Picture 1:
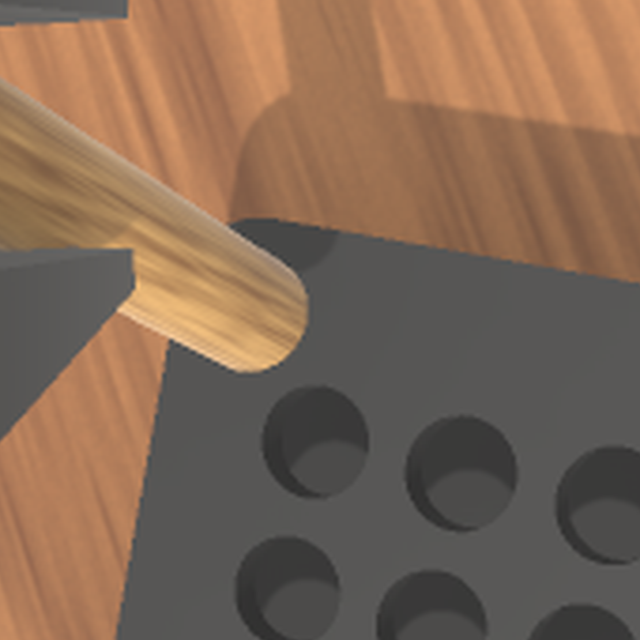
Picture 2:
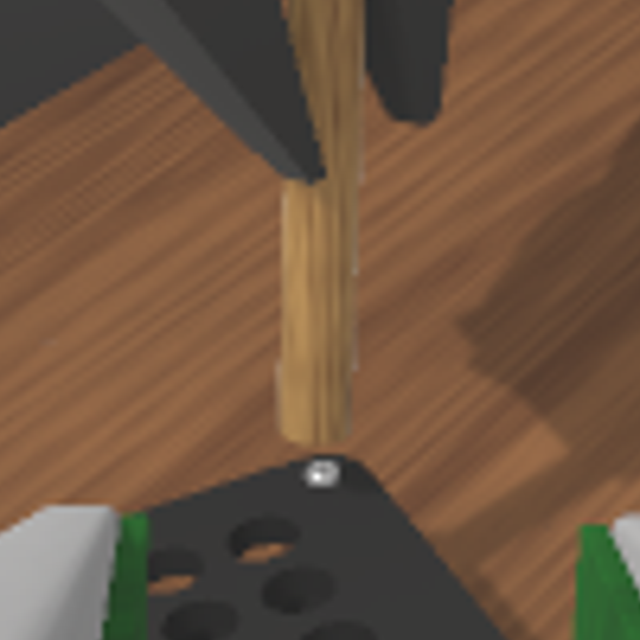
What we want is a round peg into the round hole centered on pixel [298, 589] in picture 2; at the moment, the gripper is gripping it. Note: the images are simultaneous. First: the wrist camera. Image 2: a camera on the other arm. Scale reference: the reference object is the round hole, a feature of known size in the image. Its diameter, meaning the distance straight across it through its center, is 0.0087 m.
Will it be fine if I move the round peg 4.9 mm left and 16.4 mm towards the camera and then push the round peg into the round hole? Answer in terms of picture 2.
No. Tilt the round peg's back end 10° left and 5° towards the camera, pivoting on its tip. Then make that move, and push it straight in.
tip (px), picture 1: (252, 314)
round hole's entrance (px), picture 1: (460, 473)
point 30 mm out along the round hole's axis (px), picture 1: (319, 495)
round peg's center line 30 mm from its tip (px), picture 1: (61, 203)
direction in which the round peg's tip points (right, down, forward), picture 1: [0.40, 0.28, 0.87]
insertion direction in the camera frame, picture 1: [0.41, 0.09, 0.91]
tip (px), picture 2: (315, 429)
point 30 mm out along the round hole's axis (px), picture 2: (259, 361)
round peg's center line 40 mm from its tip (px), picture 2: (323, 99)
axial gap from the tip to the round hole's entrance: 10.3 mm
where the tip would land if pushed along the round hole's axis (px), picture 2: (327, 502)
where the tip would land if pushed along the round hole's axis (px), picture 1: (304, 317)
